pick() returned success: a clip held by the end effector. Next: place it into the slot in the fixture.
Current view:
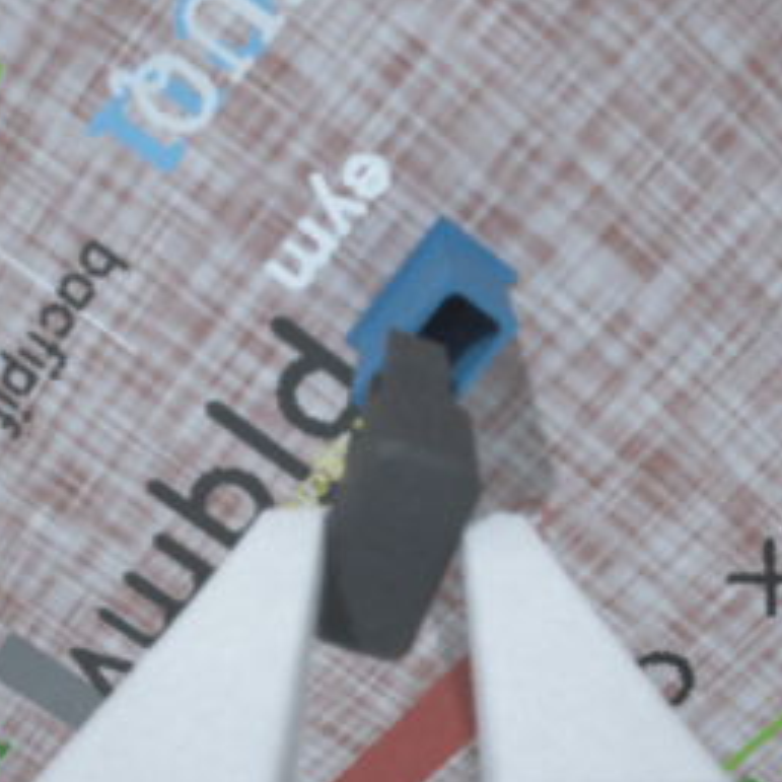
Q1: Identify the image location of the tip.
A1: [396, 392]
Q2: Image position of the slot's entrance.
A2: [434, 363]
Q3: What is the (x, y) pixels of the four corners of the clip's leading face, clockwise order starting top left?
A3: [390, 326], [446, 346], [402, 455], [348, 436]
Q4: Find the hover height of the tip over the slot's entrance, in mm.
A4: 1 mm
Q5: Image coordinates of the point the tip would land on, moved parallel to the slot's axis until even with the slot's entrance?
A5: [396, 390]
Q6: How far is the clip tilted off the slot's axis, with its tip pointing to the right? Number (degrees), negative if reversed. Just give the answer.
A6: 0
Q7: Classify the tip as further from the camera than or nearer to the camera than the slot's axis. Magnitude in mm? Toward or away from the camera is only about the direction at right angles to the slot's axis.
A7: further, 4 mm
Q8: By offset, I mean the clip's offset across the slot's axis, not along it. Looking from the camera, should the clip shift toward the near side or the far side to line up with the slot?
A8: Near side
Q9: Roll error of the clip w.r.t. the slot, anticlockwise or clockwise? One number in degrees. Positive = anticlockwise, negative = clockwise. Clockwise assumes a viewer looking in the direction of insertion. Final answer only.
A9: +17
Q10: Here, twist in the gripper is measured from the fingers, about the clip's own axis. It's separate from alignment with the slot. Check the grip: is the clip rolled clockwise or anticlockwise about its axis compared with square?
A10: clockwise
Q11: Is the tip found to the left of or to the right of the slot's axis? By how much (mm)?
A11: left, 5 mm
